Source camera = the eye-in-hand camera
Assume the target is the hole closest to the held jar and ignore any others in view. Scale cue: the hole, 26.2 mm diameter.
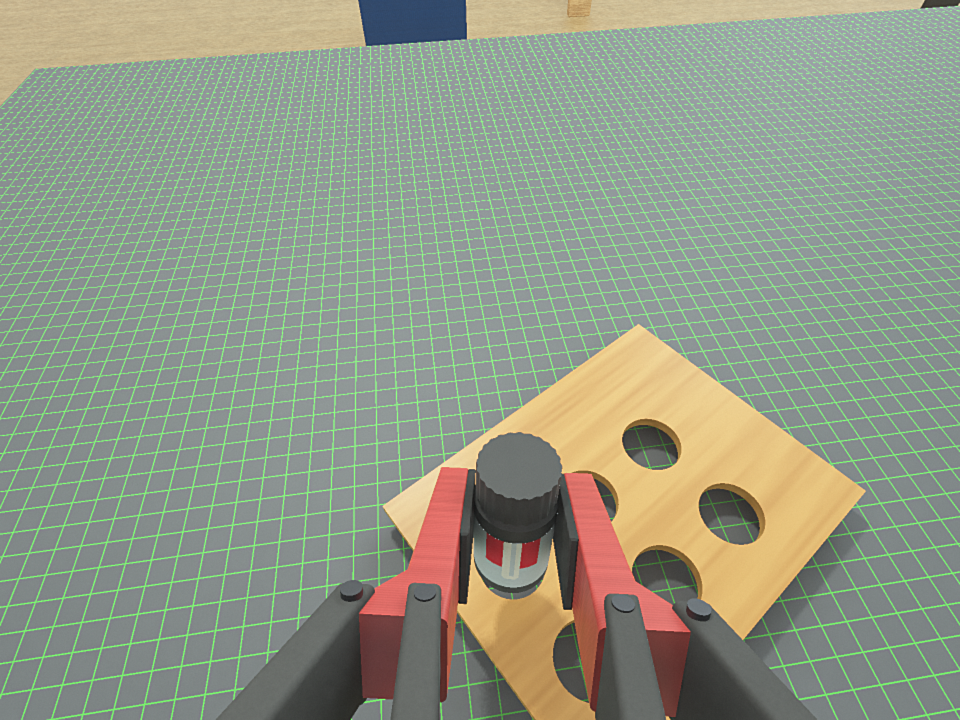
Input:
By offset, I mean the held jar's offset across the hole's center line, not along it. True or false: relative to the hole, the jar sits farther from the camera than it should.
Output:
False
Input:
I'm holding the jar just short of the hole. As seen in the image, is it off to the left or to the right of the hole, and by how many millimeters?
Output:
To the left, 0.6 mm
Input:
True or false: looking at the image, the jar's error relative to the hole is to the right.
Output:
False
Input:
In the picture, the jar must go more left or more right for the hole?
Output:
More right
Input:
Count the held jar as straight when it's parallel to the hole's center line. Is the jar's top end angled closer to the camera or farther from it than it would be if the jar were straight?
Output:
It's angled farther from the camera.
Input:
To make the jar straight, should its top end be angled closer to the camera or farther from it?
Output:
It should be angled closer to the camera.
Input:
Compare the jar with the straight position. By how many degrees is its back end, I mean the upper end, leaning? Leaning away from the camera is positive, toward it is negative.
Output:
+12°
